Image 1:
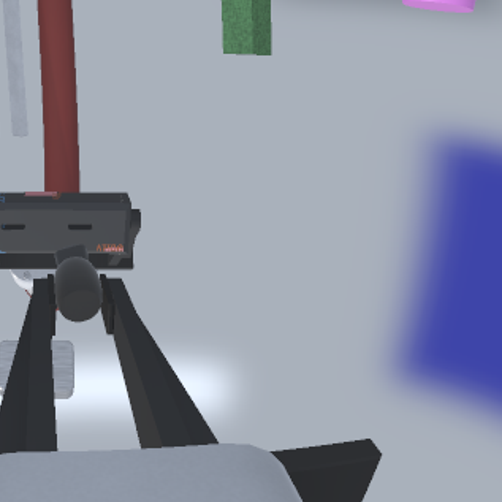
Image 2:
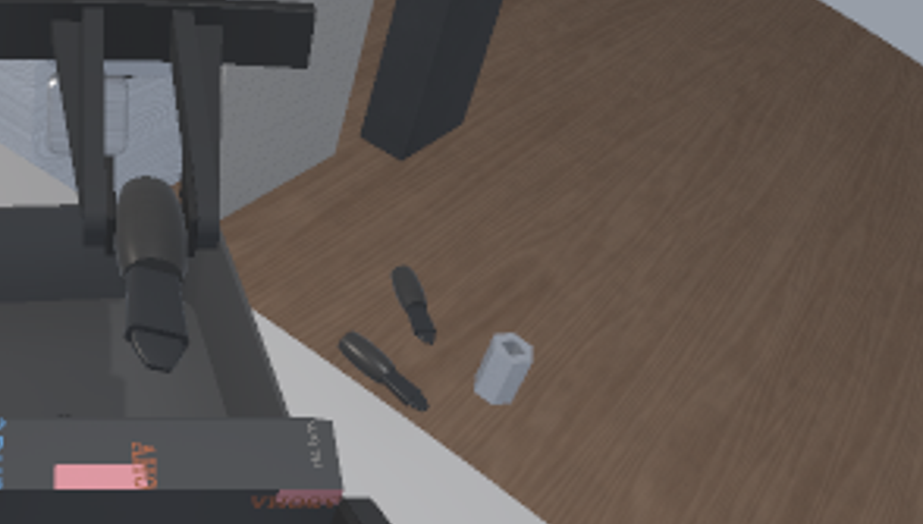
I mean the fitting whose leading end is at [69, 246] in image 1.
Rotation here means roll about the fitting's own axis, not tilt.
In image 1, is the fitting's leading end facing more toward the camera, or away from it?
away
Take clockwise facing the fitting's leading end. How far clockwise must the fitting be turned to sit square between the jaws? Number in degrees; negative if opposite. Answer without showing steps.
-15.9
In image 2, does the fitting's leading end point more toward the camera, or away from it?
toward
